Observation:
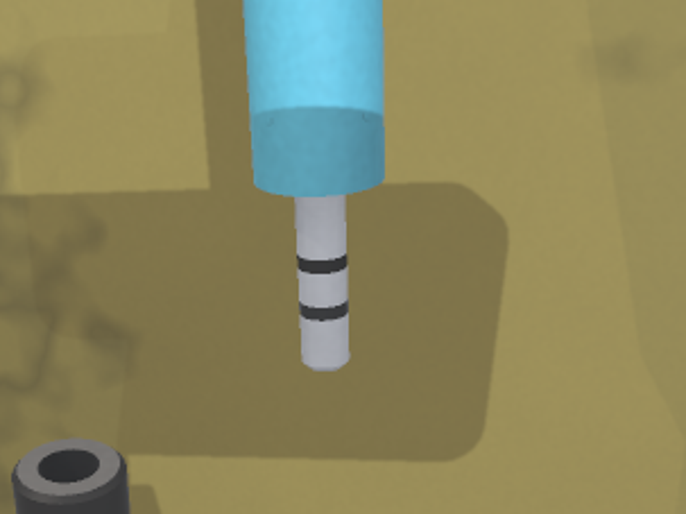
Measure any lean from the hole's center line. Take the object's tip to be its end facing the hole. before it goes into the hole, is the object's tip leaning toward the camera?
yes
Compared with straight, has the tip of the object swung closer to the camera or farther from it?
closer
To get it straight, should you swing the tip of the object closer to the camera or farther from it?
farther
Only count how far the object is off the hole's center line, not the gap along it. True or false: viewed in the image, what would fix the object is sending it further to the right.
False
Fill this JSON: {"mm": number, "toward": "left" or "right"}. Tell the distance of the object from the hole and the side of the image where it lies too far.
{"mm": 18.2, "toward": "right"}
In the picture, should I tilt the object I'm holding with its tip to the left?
Yes
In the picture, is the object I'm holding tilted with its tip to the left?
No
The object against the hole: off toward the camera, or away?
away
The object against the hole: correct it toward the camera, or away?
toward the camera
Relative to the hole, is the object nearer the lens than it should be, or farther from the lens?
Farther
